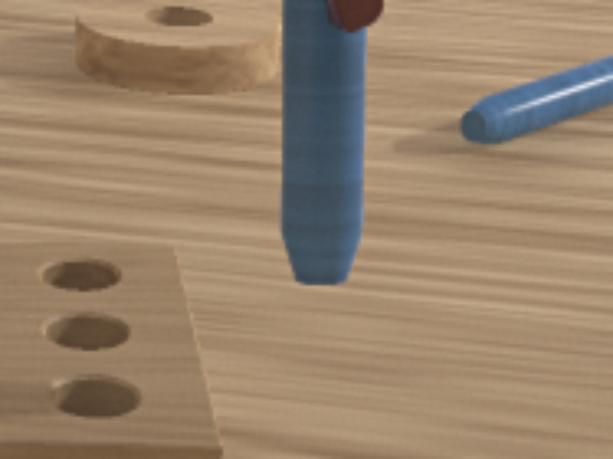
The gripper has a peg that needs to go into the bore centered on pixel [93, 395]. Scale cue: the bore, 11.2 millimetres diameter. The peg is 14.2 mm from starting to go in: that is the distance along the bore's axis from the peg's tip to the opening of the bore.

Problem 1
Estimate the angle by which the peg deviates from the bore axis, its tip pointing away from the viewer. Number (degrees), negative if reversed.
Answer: -9
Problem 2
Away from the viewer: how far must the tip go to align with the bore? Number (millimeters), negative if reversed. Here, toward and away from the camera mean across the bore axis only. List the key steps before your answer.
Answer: Tip at (321, 279), bore at (93, 395)
Gap along the axis ≈ 14.2 mm
Pushed straight in, it lands at (309, 379)
Its miss has a component of 33.7 px away from the viewer
Scale that way ≈ 3.52 px/mm
Offset = 33.7 / 3.52 = 9.6 mm
Answer: -9.6
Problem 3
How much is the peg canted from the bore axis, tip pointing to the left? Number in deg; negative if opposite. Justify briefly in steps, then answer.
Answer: Tip at (321, 279)
30 mm back along its center line: (324, 40)
If it were straight, that would be at (347, 48)
The difference has a component of 21.7 px to the left
At about 8.46 px/mm, that's 21.7 / 8.46 = 2.6 mm
Its top leans asin(2.6 / 30) = 5° that way, so its tip points to the right
Answer: -5
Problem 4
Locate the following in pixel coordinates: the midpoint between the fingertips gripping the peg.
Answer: (319, 5)
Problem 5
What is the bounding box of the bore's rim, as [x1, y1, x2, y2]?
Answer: [50, 375, 137, 416]
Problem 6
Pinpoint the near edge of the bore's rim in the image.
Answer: (89, 415)
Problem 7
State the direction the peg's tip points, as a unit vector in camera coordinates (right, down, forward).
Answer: [0.05, 0.95, 0.30]
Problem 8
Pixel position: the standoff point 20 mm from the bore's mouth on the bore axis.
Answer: (102, 250)
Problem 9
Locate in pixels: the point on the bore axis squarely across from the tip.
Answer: (99, 293)
